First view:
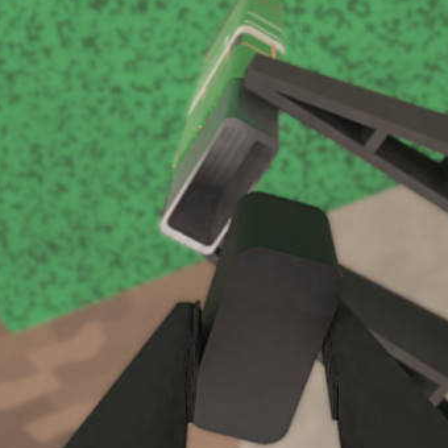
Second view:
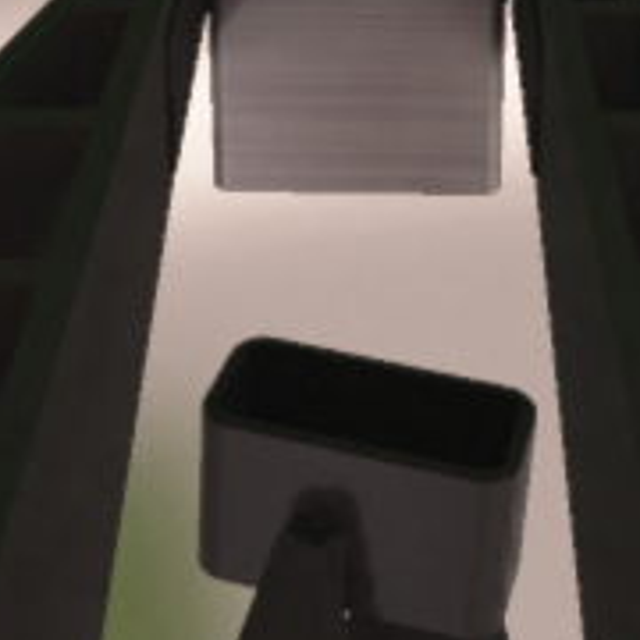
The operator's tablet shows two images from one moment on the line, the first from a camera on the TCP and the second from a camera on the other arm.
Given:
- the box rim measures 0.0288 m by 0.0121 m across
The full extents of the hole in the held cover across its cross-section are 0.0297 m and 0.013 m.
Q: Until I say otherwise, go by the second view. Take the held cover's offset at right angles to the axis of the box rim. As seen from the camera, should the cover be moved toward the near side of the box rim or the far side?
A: far

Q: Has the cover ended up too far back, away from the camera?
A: No

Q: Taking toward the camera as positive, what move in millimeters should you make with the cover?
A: -11.1 mm

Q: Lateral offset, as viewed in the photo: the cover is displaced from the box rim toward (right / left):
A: Right

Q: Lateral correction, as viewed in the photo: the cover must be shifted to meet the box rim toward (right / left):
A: Left

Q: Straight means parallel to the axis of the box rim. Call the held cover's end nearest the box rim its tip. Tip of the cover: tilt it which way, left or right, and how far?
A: 3° to the left

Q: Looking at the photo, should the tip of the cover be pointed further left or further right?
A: It should be pointed further left.

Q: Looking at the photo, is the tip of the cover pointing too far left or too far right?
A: It's pointing too far right.
